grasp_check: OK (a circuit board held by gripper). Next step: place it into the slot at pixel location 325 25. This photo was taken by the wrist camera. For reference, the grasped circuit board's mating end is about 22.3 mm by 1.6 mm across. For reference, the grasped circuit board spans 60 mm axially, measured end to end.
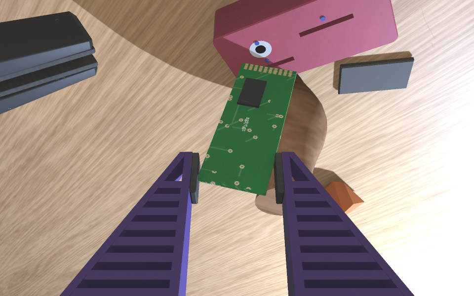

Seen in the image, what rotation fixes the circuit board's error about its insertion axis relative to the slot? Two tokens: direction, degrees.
anticlockwise 25.8

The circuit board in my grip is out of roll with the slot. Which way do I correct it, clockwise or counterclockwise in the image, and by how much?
Counterclockwise, by 25.8°.

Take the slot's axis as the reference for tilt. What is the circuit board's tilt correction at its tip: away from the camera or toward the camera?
The tip needs 8.1° toward the camera.

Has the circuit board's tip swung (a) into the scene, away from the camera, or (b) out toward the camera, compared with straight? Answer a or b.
a

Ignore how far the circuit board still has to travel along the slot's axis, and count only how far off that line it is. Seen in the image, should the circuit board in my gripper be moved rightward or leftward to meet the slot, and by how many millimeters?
Rightward, 24.6 mm

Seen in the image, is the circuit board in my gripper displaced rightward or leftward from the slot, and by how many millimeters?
Leftward, 24.6 mm

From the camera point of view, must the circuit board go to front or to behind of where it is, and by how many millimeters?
To front, 1.2 mm

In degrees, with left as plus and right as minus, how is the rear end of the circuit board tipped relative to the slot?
+12.6°
